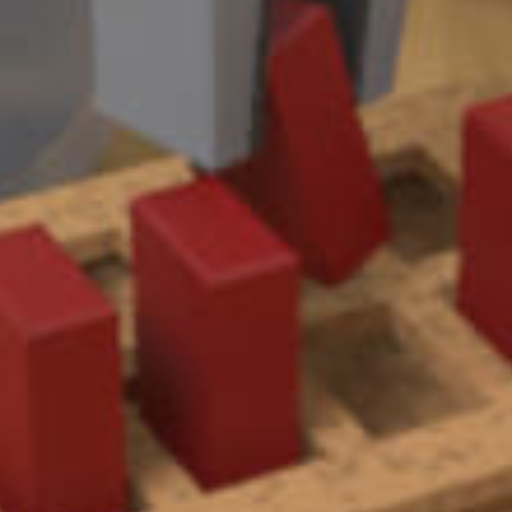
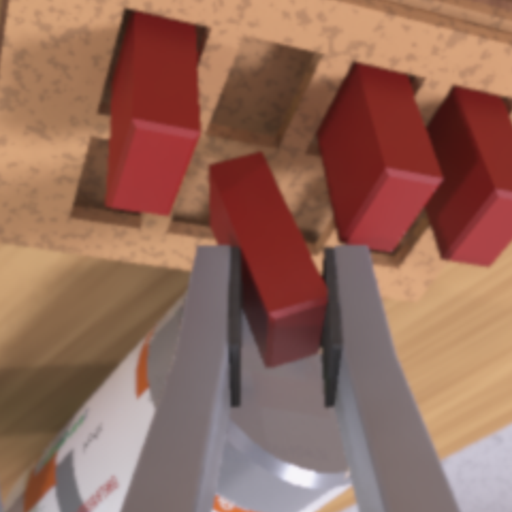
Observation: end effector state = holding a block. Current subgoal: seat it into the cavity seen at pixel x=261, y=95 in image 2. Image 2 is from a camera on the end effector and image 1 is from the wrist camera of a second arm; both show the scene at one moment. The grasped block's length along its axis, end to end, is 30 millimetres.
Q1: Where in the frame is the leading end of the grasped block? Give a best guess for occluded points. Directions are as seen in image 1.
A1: x=305, y=244
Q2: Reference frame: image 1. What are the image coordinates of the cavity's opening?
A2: x=381, y=369
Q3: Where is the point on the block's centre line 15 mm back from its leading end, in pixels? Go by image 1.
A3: x=269, y=129
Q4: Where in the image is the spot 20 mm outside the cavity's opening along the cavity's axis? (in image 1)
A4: x=384, y=196
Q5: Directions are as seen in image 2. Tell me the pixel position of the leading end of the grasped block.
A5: x=233, y=187
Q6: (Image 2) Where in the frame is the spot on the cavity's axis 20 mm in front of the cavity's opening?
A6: x=274, y=184
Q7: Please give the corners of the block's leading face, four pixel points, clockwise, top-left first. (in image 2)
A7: x=210, y=163, x=256, y=152, x=254, y=209, x=213, y=220
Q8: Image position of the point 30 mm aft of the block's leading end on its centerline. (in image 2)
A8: x=297, y=337
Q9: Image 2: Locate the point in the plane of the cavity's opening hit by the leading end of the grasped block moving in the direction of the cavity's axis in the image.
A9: x=231, y=164
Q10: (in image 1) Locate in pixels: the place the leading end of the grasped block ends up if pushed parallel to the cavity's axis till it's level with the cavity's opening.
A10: x=306, y=291
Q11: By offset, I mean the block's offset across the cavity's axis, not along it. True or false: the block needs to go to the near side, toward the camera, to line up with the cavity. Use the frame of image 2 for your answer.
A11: True
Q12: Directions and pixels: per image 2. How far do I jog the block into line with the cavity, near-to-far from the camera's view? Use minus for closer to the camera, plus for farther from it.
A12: -14.7 mm
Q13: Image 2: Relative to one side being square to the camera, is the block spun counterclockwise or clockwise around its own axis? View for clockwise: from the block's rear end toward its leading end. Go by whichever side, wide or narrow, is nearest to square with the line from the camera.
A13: Clockwise
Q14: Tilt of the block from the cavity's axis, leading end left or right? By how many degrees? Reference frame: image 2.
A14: Left, 14.0°
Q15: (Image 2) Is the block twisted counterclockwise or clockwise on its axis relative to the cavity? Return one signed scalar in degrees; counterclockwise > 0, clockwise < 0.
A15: 18.9
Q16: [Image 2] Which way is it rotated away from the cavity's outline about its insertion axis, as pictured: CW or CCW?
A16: CCW
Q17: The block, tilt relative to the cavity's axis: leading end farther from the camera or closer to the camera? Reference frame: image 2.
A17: Closer
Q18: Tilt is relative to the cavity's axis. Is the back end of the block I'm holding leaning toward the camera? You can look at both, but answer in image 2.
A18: No.
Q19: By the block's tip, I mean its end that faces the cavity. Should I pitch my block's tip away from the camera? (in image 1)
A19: No.
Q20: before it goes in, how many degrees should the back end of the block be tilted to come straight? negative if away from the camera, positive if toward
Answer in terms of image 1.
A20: -7.3°
